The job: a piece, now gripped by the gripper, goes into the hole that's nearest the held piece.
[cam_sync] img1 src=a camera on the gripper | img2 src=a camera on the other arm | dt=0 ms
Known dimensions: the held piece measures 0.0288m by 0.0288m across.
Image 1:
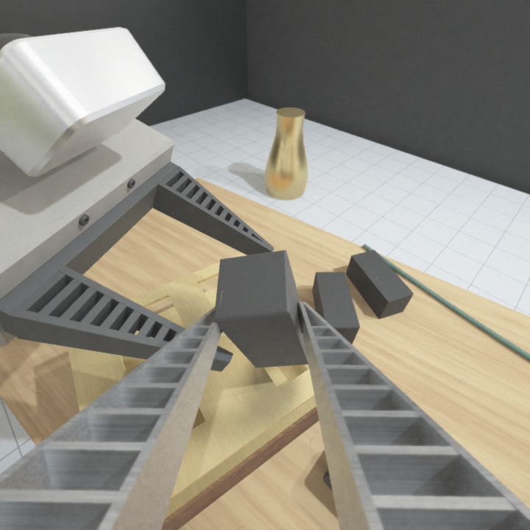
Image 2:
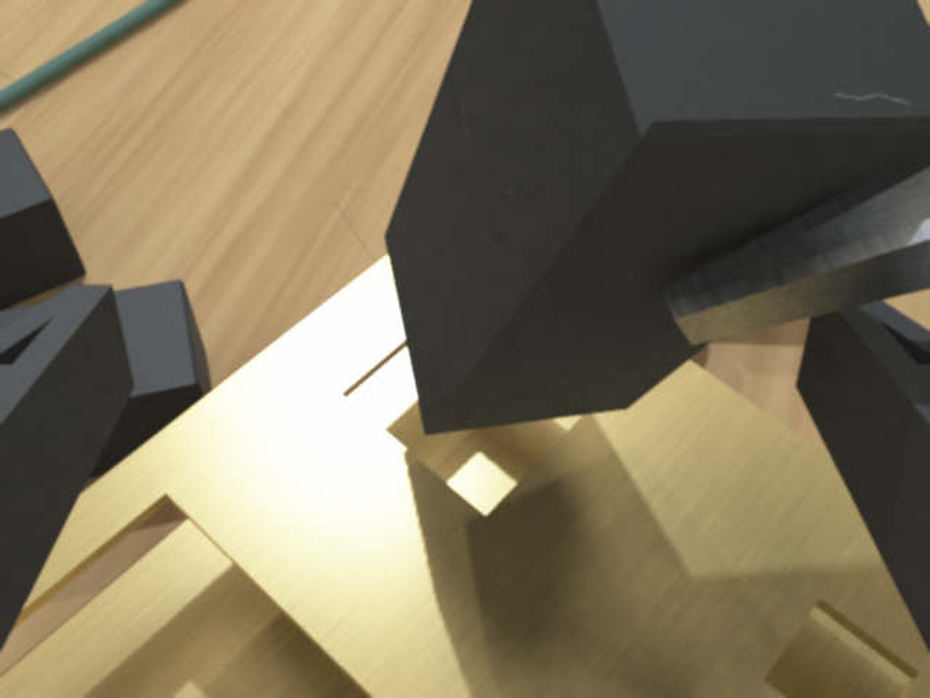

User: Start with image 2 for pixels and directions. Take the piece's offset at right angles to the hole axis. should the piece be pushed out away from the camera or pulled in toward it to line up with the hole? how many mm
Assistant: pushed out away from the camera, 2.3 mm

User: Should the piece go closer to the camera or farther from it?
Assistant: Farther

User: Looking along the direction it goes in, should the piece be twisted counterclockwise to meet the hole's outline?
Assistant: Yes.

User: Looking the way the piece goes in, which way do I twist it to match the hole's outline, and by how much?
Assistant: Counterclockwise, 34°

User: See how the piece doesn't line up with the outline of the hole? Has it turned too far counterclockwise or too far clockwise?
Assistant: clockwise

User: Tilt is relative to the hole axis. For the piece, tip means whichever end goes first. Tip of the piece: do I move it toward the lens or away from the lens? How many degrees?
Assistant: Toward the lens, 9°

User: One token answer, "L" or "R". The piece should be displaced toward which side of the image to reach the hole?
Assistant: L

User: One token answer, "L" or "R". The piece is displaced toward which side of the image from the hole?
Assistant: R

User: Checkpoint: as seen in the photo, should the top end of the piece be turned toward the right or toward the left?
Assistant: left

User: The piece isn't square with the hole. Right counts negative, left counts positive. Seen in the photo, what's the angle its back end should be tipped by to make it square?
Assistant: 14°
